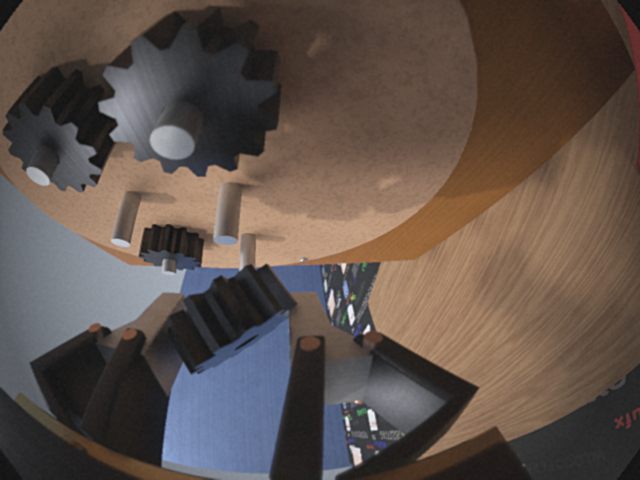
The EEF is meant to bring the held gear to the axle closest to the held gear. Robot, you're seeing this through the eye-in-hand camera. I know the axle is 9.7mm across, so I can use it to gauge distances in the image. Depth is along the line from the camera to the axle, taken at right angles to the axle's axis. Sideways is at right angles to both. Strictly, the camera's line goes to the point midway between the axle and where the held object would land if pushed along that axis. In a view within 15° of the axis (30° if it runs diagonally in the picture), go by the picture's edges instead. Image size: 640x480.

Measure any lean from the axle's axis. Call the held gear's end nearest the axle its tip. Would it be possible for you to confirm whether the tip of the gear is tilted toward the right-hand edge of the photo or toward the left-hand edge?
It is tilted toward the left-hand edge.
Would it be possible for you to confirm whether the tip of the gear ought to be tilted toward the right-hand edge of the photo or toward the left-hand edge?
It ought to be tilted toward the right-hand edge.
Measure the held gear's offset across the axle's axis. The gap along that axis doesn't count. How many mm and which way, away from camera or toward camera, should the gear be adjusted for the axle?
3 mm away from the camera.
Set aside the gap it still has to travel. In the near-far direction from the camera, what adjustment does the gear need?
Move it farther from the camera.
